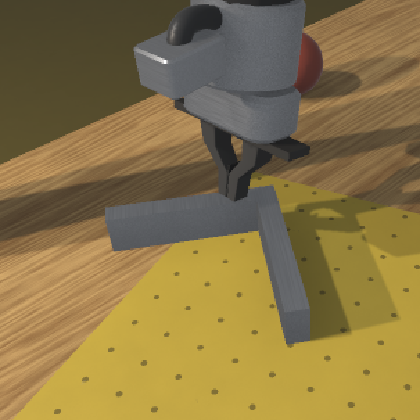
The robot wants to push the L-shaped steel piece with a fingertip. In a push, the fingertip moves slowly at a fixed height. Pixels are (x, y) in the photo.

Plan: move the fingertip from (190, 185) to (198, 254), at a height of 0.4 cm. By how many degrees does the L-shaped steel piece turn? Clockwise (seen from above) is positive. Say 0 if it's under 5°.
-17

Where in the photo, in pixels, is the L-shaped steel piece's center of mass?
(233, 239)
